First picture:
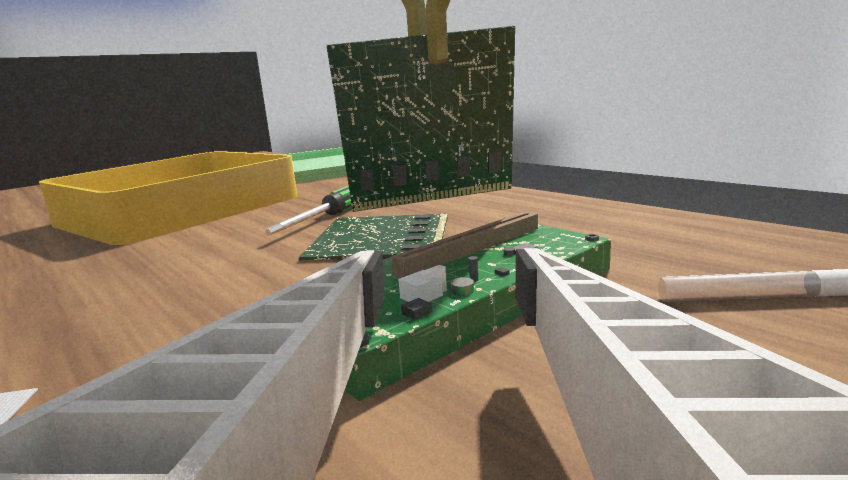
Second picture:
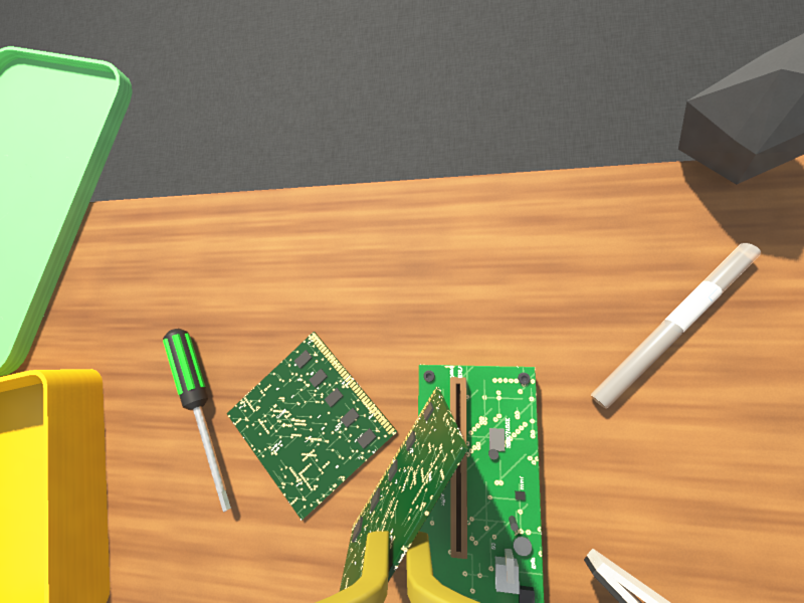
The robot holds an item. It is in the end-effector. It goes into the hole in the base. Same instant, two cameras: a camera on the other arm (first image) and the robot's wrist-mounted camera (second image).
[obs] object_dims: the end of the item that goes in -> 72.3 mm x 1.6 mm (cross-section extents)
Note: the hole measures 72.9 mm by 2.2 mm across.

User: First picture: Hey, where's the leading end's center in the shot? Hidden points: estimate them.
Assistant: (433, 199)

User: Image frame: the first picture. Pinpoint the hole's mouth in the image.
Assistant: (471, 232)

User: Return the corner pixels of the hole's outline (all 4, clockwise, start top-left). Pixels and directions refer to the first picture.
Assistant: (402, 255), (525, 213), (529, 214), (405, 256)

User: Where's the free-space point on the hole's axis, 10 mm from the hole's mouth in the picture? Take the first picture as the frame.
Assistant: (470, 209)

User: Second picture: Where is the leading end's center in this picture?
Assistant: (396, 456)

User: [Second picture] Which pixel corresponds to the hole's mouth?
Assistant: (458, 464)

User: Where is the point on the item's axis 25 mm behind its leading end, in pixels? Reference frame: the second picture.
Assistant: (395, 483)

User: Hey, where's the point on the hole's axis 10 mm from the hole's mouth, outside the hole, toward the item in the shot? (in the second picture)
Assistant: (457, 470)

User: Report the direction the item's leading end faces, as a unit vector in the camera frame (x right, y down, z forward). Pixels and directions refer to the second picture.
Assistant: [-0.01, 0.00, 1.00]

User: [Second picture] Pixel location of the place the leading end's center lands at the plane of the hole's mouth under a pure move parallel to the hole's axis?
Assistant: (400, 451)

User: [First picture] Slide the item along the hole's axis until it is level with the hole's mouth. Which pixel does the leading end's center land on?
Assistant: (434, 220)

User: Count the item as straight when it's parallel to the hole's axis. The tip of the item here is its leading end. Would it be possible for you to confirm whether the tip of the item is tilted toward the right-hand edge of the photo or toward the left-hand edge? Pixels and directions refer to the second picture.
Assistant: It is tilted toward the left-hand edge.

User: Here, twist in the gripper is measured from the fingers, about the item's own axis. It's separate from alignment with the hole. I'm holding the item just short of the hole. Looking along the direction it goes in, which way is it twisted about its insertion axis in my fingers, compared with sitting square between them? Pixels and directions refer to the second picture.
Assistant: Clockwise

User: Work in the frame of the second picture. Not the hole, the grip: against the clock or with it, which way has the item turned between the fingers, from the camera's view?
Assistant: with

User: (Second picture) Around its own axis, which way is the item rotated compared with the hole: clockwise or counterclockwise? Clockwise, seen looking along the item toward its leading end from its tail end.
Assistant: Clockwise

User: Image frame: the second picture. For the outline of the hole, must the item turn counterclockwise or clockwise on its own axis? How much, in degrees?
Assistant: 31 degrees counterclockwise

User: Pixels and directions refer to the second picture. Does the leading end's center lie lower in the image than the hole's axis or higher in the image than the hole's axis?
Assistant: Higher

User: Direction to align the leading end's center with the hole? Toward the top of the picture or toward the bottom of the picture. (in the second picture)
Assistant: Down

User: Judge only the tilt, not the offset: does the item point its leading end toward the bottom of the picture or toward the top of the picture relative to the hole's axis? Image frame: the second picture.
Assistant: Up
